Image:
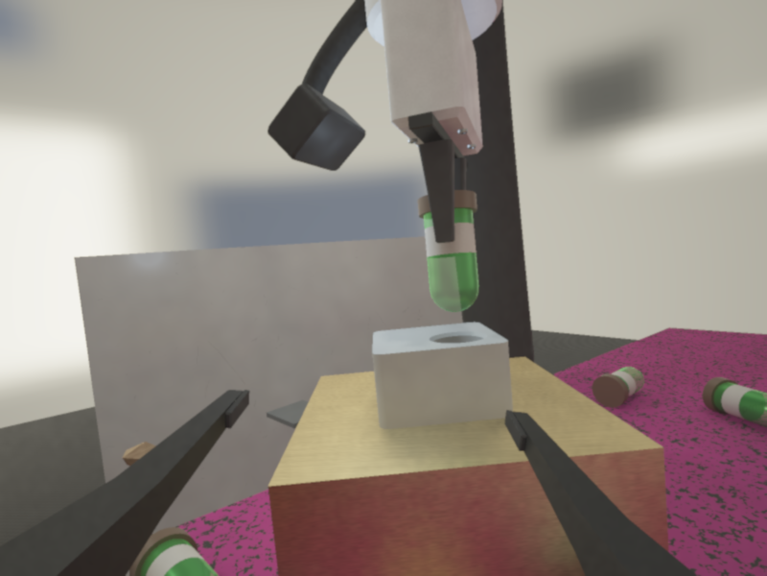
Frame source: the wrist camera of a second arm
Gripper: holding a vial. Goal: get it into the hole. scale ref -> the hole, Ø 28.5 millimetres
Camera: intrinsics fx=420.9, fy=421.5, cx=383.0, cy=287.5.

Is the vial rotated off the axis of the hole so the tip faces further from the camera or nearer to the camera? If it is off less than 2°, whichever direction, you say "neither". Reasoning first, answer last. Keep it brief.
If it were straight, the vial would be seen about 82° from end-on
It's seen about 87° from end-on
Its tail end leans 87 - 82 = 5° further from the camera, so its tip points nearer to the camera
Final answer: nearer
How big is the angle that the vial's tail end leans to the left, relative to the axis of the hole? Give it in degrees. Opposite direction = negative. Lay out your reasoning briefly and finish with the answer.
Tip at (456, 311)
30 mm back along its center line: (451, 257)
If it were straight, that would be at (451, 257)
The difference has a component of 0.1 px to the left
At about 1.83 px/mm, that's 0.1 / 1.83 = 0.1 mm
Its tail end leans asin(0.1 / 30) = 0° that way
Final answer: 0
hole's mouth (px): (457, 337)
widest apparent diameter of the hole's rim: 51 px
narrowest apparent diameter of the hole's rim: 10 px
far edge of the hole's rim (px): (457, 332)
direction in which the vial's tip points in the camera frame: [0.08, 1.00, -0.01]
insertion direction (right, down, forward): [0.09, 0.99, 0.07]
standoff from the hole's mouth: 15.1 mm
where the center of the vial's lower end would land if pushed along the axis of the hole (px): (458, 338)
